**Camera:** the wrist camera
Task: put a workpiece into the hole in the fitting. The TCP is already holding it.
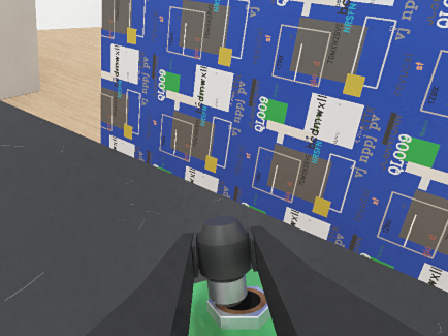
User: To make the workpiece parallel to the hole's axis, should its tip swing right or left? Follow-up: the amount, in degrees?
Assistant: 1 degree left

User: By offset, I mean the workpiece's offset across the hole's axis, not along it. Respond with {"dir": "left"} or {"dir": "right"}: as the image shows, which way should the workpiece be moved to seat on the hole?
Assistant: {"dir": "right"}
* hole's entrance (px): [240, 299]
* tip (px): [228, 299]
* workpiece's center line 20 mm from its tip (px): [224, 254]
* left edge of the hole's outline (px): [220, 301]
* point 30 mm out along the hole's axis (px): [235, 231]
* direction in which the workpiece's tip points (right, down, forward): [0.09, 0.99, -0.10]

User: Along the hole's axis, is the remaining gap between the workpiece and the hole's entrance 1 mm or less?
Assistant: yes
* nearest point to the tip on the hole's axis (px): [240, 299]
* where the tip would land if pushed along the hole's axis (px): [228, 300]
